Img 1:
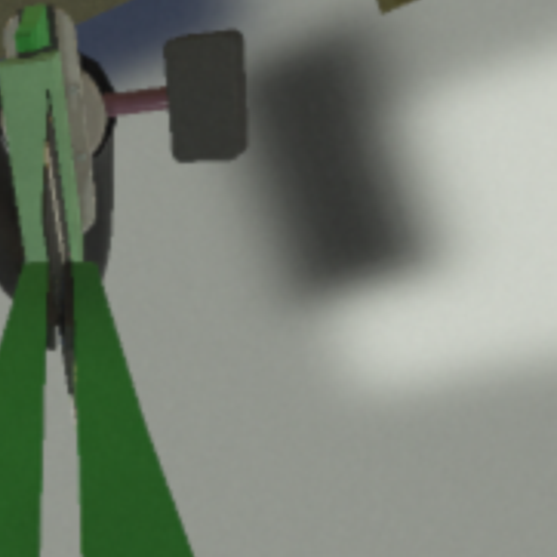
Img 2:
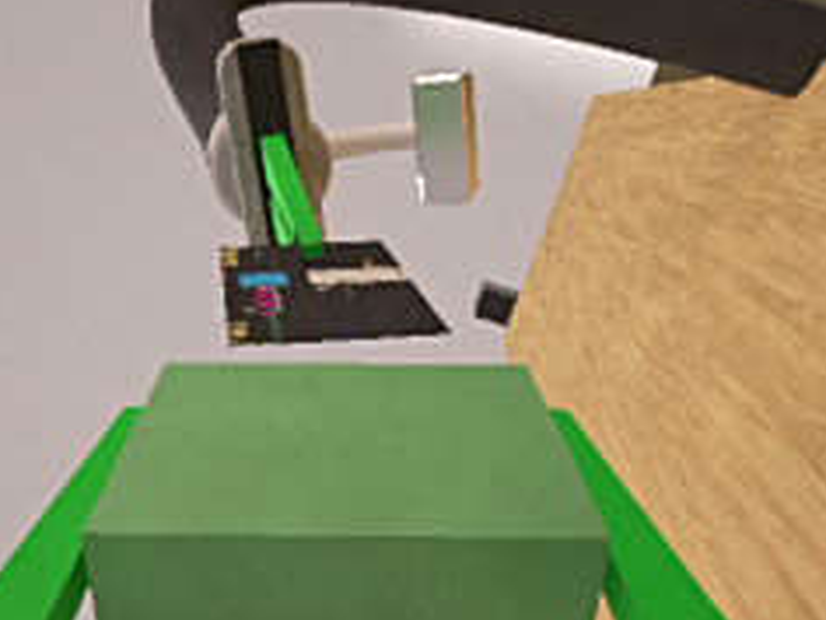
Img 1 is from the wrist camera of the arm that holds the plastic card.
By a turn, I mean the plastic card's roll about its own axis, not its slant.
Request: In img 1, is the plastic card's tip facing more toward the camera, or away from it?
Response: away
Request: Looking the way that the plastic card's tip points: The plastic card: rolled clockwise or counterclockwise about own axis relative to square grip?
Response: counterclockwise
